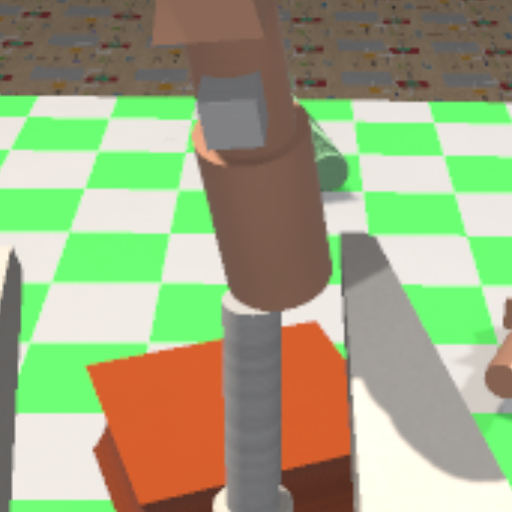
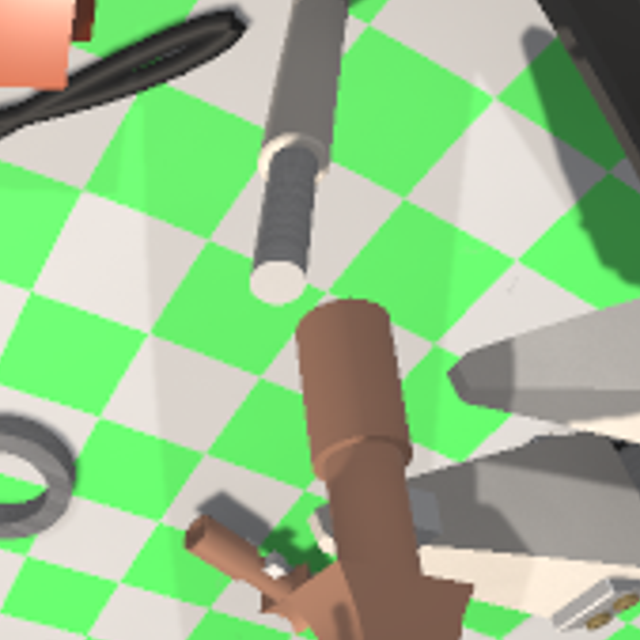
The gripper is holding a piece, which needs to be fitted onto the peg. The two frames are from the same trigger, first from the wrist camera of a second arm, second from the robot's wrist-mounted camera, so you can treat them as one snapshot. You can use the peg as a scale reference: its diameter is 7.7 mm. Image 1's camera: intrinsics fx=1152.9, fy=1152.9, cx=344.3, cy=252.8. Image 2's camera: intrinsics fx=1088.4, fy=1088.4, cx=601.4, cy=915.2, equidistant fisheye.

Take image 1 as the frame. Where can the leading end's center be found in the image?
[280, 274]

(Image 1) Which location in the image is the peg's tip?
[252, 299]

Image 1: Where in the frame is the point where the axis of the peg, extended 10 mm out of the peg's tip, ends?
[251, 230]

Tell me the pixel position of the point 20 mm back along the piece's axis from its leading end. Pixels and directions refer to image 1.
[253, 141]

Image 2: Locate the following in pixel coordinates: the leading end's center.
[342, 325]

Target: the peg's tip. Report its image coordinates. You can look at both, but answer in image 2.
[277, 282]

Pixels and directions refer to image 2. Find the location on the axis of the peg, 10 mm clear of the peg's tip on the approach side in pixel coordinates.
[272, 326]

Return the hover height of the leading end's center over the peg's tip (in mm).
8.6

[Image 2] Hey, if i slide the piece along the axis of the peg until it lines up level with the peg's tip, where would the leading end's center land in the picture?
[344, 289]

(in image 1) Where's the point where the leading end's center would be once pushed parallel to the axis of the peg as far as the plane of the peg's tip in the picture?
[279, 335]

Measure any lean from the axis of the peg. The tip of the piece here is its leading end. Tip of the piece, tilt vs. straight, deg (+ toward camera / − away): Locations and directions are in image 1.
-14°

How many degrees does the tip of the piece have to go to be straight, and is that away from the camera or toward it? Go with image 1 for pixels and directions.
14°, toward the camera

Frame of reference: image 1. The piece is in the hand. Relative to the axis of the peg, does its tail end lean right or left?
left

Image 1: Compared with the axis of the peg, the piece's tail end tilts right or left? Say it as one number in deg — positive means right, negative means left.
-9

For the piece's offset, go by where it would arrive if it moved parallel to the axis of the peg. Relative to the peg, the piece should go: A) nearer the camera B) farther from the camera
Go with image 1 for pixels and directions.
B
